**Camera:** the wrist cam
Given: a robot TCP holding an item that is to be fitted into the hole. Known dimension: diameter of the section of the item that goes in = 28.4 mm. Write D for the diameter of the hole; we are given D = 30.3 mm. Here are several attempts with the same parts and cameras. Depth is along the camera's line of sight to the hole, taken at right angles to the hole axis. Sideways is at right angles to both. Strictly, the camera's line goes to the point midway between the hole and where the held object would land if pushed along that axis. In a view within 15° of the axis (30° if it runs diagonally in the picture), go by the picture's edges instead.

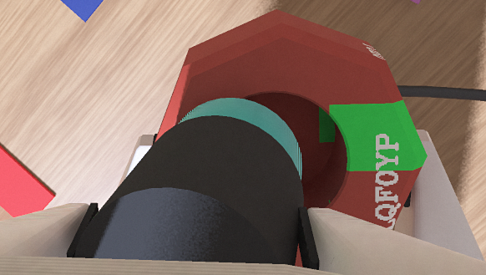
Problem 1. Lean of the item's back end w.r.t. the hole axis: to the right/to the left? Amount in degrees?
8° left
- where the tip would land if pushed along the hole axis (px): (234, 157)

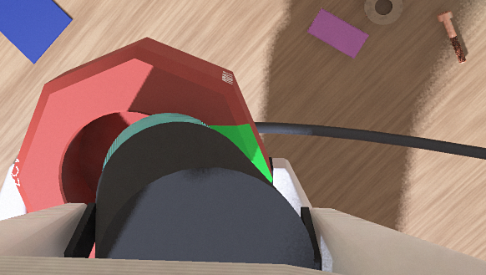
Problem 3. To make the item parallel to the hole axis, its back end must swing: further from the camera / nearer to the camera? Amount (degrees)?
6° further
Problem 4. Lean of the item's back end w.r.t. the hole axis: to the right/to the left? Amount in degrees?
9° right
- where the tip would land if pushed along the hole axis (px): (168, 173)

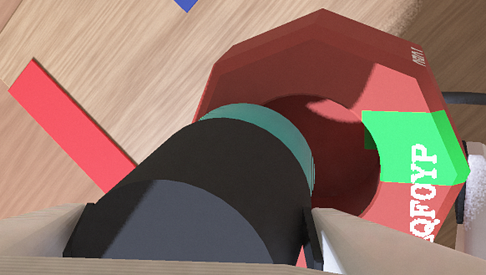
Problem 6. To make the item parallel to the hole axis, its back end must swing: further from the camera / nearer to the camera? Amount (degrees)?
2° further
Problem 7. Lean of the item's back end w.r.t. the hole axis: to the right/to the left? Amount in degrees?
2° left
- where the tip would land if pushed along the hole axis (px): (248, 165)

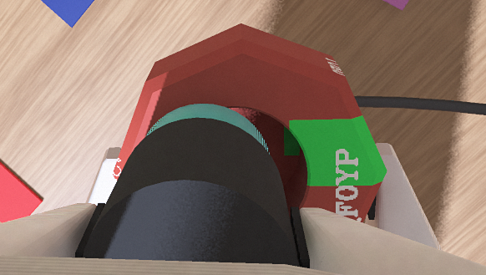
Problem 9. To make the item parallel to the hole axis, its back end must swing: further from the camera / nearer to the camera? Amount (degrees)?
3° further
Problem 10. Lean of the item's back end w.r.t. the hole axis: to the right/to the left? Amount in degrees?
0°
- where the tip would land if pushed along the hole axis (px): (204, 165)

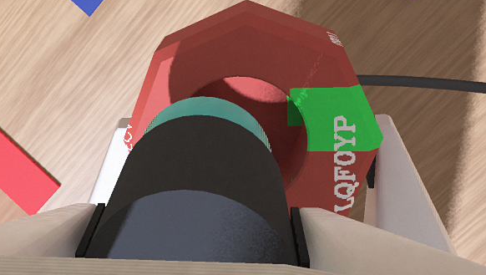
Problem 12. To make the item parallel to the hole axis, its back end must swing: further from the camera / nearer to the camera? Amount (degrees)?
0°
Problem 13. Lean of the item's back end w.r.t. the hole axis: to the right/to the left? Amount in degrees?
2° right
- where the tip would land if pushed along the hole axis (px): (207, 142)

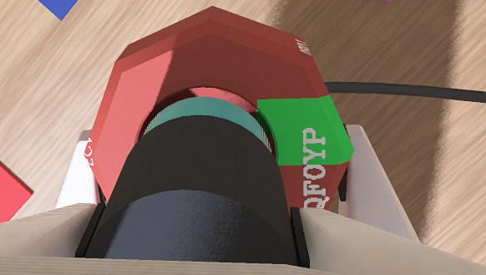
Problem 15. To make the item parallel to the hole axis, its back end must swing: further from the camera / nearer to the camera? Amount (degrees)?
0°
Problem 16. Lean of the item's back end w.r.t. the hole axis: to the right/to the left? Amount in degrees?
0°
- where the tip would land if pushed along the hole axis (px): (205, 155)

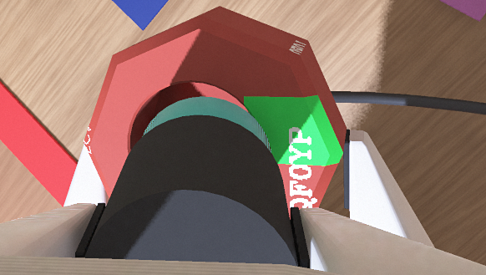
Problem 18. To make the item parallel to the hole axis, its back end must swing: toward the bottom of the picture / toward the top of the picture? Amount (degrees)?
2° up
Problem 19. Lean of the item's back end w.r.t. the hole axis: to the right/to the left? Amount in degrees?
10° right
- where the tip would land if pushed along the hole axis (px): (209, 152)

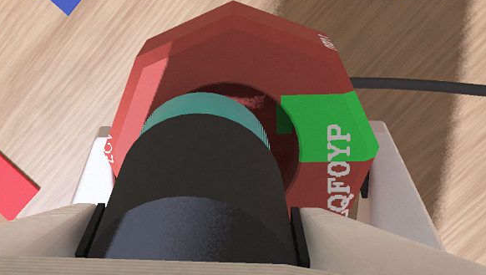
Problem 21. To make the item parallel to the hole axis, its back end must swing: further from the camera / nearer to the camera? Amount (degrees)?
1° nearer
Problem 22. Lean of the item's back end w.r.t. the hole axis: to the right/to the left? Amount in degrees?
1° right
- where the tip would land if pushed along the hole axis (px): (202, 153)
